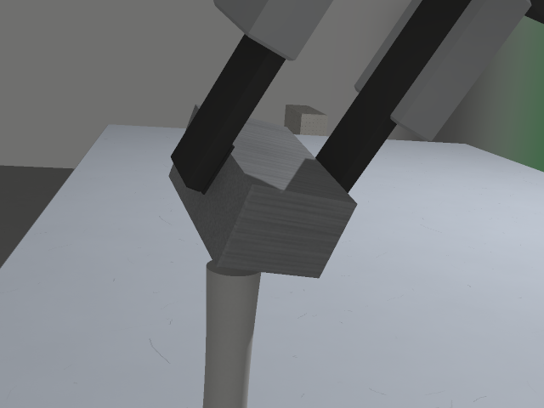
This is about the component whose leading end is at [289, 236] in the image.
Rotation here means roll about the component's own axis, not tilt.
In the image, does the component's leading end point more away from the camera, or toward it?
toward

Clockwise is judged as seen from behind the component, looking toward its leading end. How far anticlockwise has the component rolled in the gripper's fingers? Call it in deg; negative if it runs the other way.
-11
